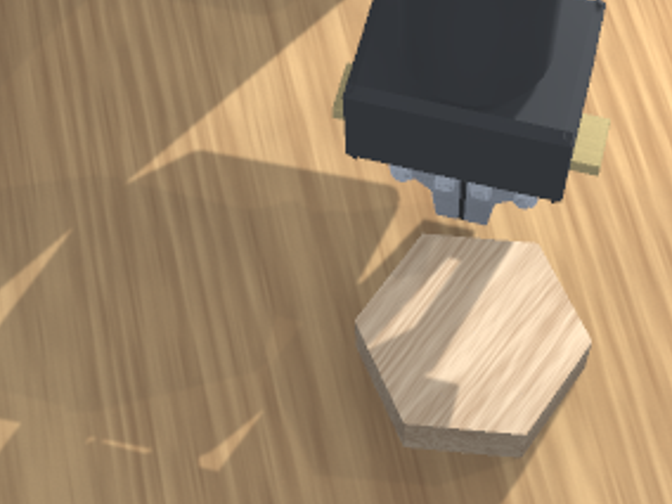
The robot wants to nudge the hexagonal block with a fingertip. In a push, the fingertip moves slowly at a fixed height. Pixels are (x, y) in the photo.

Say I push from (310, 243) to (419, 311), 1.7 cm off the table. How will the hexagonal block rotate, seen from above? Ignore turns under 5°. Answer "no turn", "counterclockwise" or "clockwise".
no turn
